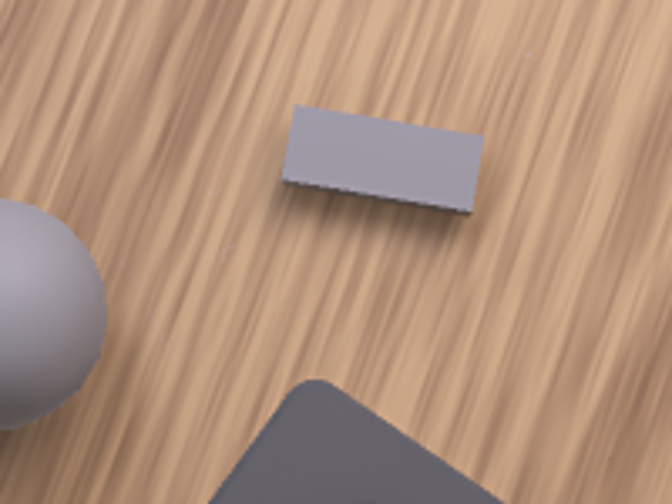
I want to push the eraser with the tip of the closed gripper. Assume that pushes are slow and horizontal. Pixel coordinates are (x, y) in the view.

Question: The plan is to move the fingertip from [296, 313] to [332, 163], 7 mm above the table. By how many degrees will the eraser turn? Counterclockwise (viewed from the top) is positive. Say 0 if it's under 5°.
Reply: -18
